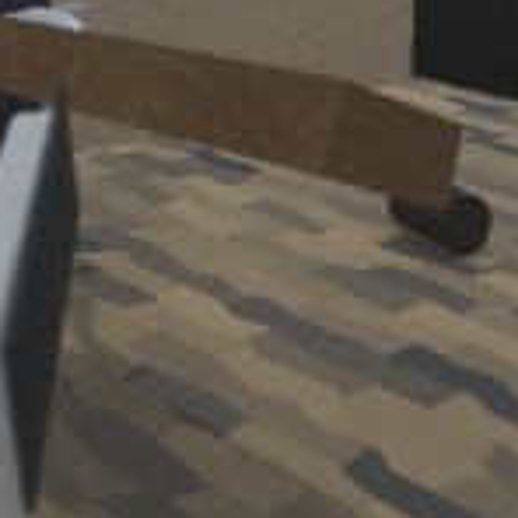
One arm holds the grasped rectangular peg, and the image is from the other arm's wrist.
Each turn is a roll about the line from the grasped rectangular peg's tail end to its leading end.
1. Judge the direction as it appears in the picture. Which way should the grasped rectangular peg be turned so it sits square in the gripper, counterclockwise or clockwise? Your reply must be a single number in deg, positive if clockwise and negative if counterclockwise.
-23

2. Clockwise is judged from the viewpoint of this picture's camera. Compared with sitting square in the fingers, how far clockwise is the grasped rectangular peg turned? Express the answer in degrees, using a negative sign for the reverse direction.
+23
